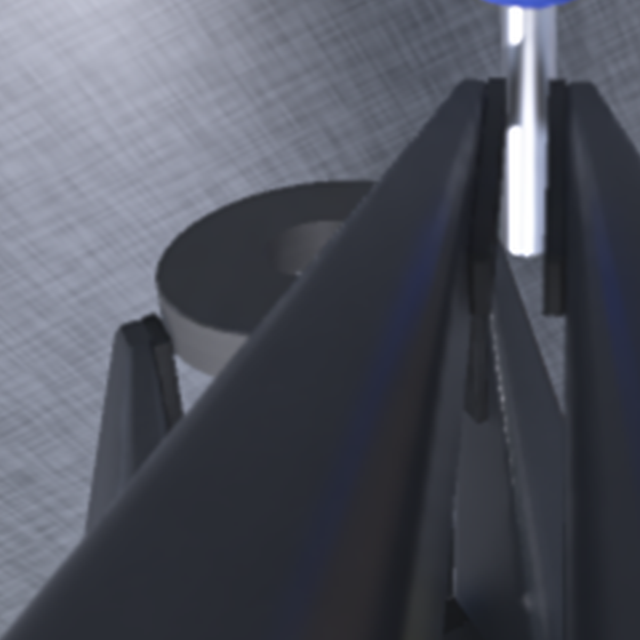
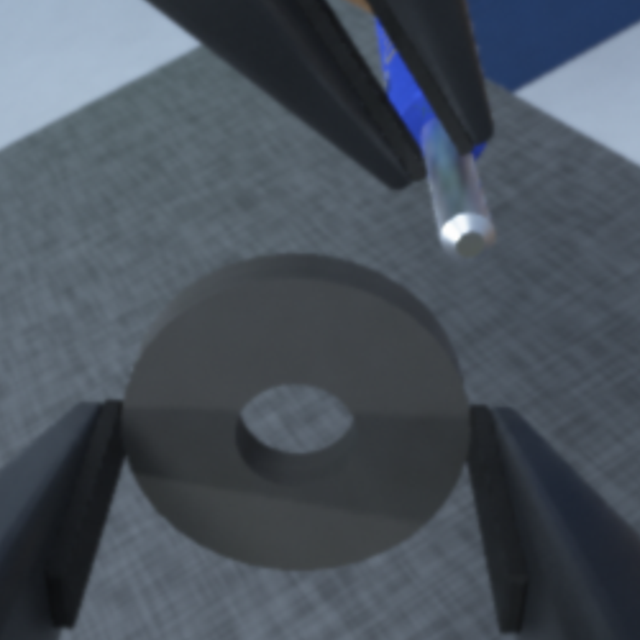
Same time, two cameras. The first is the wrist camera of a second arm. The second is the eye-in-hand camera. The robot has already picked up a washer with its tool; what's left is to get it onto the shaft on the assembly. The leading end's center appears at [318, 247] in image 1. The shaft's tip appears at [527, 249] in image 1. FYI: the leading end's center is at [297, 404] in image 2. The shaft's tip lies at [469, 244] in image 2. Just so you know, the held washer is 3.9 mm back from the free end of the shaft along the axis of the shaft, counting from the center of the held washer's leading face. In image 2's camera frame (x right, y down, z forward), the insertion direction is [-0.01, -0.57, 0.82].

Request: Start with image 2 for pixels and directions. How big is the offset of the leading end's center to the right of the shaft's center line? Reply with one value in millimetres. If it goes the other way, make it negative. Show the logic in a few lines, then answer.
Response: Leading end at [297, 404], shaft at [469, 244]
Gap along the axis ≈ 3.9 mm
Pushed straight on, it lands at [298, 385]
Its miss has a component of 183.0 px to the left
Scale that way ≈ 8.61 px/mm
Offset = 183.0 / 8.61 = 21.3 mm
Final answer: -21.3
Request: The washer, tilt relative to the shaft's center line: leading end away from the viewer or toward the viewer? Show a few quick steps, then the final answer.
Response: Leading end at [297, 404]
10 mm back along its center line: [295, 452]
If it were straight, that would be at [296, 457]
The difference has a component of 5.0 px toward the viewer
At about 7.15 px/mm, that's 5.0 / 7.15 = 0.7 mm
Its back end leans asin(0.7 / 10) = 4° that way, so its leading end points away from the viewer
Final answer: away
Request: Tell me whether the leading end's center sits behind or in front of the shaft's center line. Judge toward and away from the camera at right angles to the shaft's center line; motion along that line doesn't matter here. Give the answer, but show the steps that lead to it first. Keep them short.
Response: Image 2: leading end at [297, 404], shaft at [469, 244]
Image 1: leading end at [318, 247], shaft at [527, 249]
Let g be the gap along the axis, d the offset away from image 2's camera, and s the offset to the right in image 2
s ≈ -21.3 mm
In image 2 it looks 13.0 mm out along the axis: 0.47 g + 0.87 d + 0.17 s = 13.0
In image 1 it looks -0.3 mm out along the axis: 0.84 g - 0.5 d - 0.23 s = -0.3
Solving: g = 3.9 mm, d = 17.0 mm
Final answer: behind
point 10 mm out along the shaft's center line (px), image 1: [526, 318]
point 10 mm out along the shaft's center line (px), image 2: [481, 288]
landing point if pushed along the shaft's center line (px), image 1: [316, 220]
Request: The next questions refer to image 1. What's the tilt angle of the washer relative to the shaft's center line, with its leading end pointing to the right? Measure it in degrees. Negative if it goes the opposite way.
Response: -1
